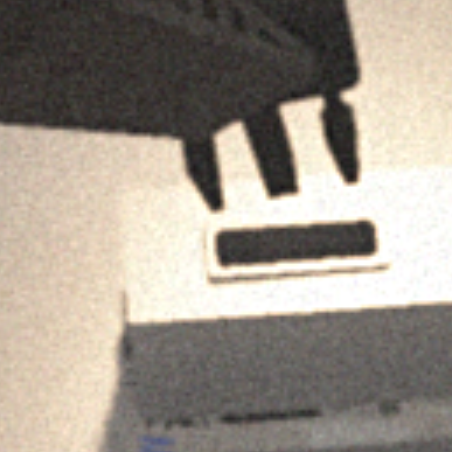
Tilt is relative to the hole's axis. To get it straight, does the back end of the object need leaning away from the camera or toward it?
Away from the camera

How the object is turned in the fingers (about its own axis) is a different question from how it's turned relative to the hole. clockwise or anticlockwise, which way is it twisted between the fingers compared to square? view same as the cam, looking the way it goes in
clockwise

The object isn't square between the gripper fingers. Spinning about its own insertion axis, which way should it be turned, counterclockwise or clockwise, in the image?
counterclockwise

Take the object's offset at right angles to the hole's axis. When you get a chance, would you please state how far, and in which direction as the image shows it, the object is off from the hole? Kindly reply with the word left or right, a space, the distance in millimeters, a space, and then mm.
left 2.5 mm

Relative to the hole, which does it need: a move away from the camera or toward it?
away

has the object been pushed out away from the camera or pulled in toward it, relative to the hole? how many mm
pulled in toward the camera, 6.1 mm

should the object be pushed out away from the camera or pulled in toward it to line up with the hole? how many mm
pushed out away from the camera, 6.1 mm

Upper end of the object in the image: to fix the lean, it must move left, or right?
right

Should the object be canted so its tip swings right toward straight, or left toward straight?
Left

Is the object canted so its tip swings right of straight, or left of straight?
Right
